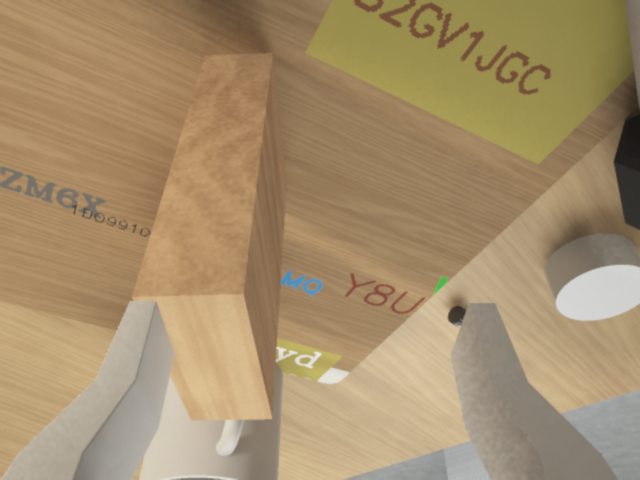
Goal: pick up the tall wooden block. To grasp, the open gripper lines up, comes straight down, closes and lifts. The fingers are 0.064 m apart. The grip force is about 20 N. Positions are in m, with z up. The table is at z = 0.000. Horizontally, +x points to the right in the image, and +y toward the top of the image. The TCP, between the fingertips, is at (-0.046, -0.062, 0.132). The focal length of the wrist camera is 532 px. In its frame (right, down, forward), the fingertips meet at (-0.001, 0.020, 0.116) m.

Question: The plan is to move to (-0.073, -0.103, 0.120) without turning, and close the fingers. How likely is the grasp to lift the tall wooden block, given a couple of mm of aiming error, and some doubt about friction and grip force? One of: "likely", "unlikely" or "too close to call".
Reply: too close to call

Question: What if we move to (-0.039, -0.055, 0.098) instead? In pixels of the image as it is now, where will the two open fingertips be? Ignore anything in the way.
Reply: (214, 200) and (466, 202)

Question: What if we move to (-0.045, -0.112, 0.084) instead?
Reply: (227, 295) and (410, 296)

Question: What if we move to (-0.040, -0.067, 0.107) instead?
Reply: (213, 259) and (462, 260)

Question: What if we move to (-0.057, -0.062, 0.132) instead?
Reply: (118, 329) and (411, 331)
